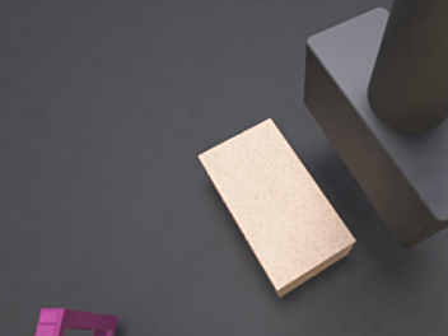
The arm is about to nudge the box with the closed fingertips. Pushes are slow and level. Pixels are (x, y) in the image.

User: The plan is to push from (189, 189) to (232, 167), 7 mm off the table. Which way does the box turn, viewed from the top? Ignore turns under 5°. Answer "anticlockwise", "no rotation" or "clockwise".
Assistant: clockwise

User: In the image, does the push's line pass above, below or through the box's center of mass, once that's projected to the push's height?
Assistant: Above it

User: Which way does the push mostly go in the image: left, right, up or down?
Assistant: right
